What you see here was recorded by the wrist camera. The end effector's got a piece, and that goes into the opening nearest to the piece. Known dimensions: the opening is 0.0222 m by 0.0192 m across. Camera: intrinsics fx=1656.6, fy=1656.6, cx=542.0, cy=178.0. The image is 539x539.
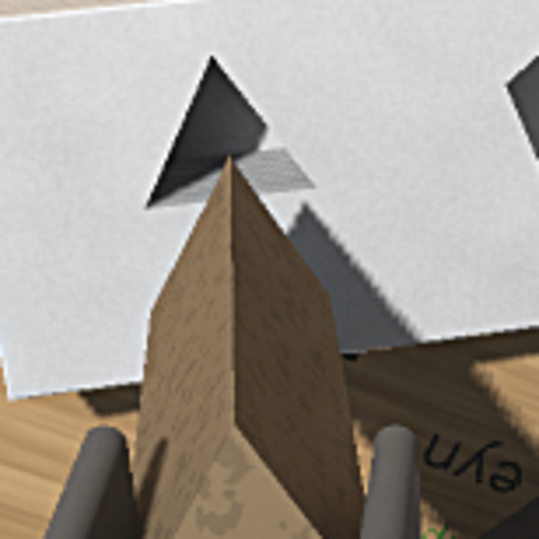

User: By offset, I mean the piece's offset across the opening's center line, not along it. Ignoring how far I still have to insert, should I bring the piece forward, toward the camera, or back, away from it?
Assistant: I should bring it forward.
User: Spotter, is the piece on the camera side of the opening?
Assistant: No
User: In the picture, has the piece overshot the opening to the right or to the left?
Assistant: It has overshot to the right.
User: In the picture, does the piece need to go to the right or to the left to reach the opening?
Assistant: It needs to go to the left.
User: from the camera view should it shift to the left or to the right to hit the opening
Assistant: to the left
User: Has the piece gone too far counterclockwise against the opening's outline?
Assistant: No
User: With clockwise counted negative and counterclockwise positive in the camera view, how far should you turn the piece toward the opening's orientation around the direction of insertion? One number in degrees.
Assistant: +3°
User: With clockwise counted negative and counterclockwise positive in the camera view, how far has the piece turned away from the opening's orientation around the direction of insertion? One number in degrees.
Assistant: -3°
